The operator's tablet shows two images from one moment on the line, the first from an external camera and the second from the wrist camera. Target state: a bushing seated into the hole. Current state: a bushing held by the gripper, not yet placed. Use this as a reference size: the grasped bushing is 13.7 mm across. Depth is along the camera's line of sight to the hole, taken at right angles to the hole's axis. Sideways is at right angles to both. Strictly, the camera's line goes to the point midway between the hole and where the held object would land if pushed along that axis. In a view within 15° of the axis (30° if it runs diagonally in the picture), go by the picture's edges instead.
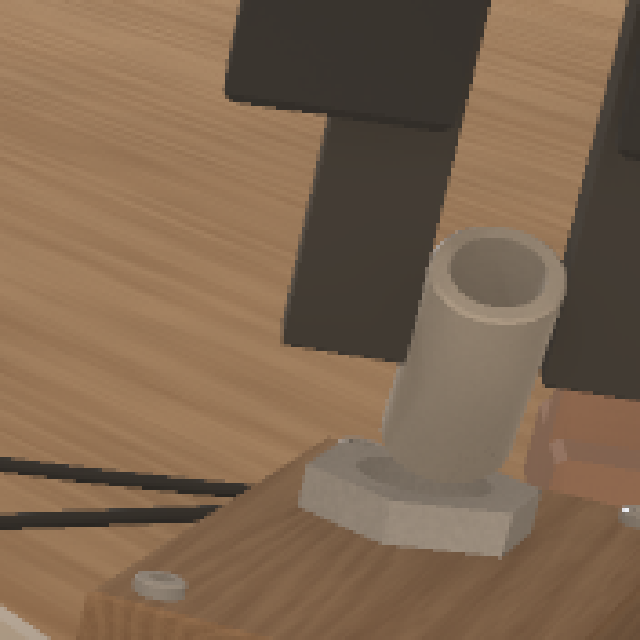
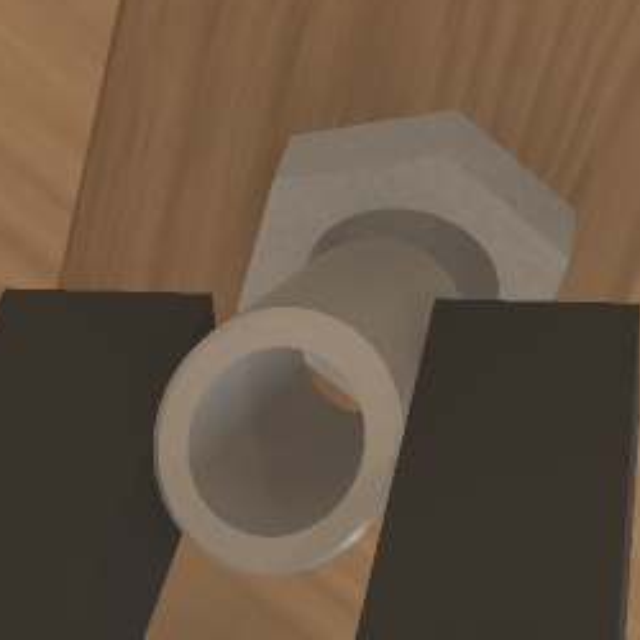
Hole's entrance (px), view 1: (424, 476)
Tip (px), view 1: (446, 434)
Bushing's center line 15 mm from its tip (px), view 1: (476, 341)
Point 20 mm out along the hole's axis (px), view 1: (467, 297)
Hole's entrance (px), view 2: (402, 284)
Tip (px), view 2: (371, 339)
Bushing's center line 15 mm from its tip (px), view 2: (321, 392)
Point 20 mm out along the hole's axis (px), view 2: (339, 528)
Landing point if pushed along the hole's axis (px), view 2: (385, 286)
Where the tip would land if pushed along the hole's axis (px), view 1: (435, 478)

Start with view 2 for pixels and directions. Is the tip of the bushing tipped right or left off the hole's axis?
Right

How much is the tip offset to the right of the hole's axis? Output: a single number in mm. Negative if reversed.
-1

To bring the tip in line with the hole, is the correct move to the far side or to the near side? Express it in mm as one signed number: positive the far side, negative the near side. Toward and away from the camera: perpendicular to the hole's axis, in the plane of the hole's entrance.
-1

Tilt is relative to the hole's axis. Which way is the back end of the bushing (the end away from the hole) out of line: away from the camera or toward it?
Toward it

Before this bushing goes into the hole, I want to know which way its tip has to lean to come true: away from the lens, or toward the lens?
Toward the lens

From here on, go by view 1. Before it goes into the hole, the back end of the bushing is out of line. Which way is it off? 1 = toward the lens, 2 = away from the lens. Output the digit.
1

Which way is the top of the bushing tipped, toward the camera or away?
toward
